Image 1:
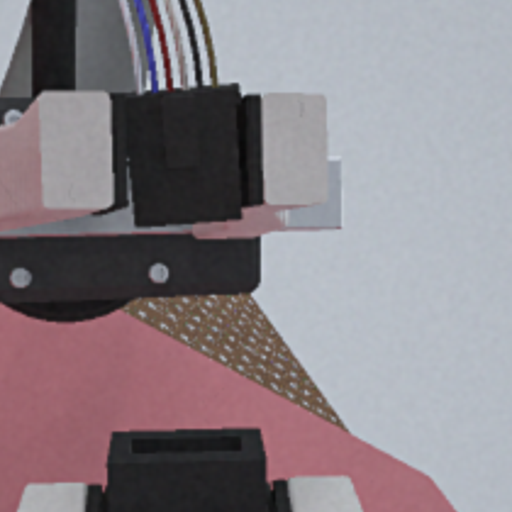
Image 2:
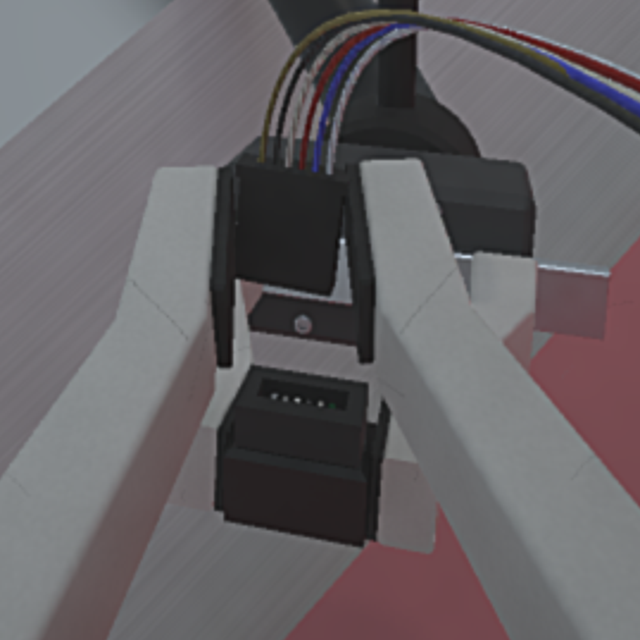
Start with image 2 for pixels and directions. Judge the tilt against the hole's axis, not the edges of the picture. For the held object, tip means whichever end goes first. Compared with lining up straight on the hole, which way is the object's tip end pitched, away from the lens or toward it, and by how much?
Toward the lens, 5°
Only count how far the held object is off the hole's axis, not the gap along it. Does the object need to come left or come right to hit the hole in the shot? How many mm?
Right, 3 mm
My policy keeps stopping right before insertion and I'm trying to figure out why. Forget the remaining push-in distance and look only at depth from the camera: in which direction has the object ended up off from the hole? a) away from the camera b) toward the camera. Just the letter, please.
b
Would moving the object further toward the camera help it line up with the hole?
No
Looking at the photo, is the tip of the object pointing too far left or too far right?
It's pointing too far left.
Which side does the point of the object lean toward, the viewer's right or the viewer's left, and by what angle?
The viewer's left, 4°
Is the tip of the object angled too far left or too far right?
Too far left
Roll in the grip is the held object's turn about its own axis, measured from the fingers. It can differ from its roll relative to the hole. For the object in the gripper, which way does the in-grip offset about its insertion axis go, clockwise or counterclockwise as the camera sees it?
clockwise
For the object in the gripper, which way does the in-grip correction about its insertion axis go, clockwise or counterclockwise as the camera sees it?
counterclockwise
